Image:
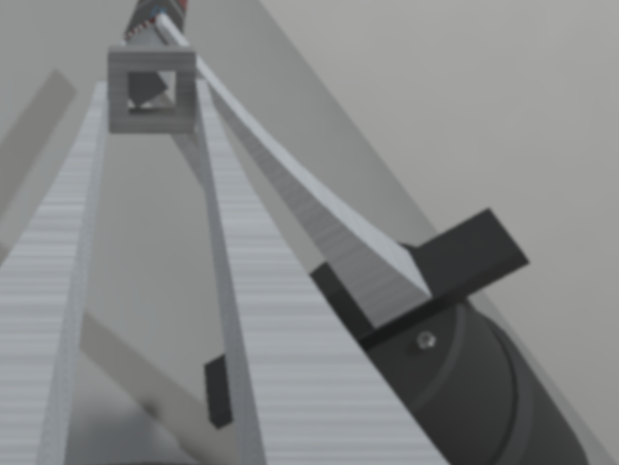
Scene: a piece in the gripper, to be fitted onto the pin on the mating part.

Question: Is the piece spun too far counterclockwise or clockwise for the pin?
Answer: Clockwise

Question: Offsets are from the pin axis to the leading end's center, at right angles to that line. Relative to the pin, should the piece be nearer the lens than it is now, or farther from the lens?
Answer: Farther

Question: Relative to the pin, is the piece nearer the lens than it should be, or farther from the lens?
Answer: Nearer

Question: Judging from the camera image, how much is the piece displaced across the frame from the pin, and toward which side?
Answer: 2 mm toward the right

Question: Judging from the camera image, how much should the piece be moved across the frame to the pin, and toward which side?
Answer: 2 mm toward the left

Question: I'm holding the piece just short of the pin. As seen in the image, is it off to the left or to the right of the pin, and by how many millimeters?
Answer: To the right, 2 mm
